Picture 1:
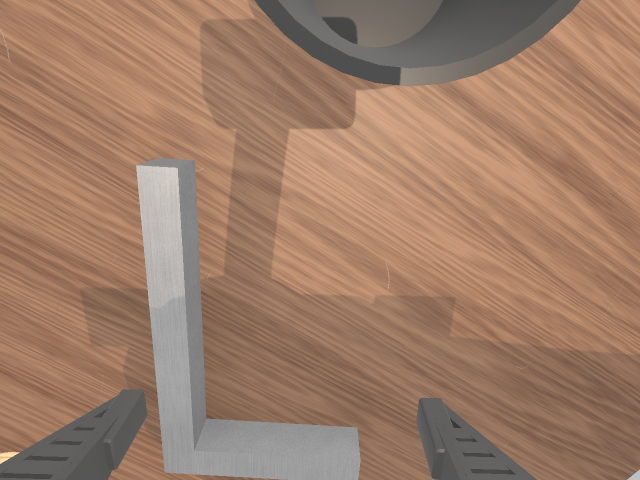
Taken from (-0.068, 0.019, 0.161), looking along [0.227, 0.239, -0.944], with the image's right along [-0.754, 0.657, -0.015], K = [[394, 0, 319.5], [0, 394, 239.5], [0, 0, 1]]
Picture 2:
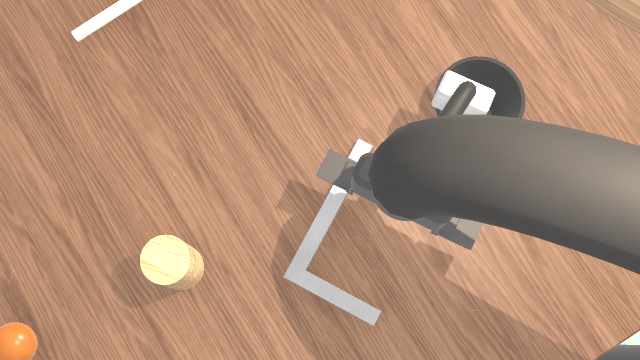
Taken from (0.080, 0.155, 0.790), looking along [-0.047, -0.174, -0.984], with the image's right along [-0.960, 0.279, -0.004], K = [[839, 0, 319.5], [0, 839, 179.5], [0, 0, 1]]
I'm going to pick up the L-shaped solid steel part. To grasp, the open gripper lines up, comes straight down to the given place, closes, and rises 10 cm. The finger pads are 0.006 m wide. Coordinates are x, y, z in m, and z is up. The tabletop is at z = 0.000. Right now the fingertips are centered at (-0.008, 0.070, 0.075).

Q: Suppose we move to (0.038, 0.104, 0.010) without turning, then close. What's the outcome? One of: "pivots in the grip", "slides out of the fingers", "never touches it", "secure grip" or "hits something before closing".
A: hits something before closing

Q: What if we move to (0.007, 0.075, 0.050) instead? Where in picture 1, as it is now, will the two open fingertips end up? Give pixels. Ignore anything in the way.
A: (159, 380) and (374, 386)

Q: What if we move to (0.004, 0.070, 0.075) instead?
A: (118, 425) and (381, 433)

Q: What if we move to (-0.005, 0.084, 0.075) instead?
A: (177, 436) and (438, 443)

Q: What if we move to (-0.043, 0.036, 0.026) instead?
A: (197, 190) and (409, 195)

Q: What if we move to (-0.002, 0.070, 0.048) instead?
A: (168, 356) and (385, 362)

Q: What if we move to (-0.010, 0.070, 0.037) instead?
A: (195, 324) and (400, 330)

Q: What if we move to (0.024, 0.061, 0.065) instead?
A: (72, 414) and (310, 421)
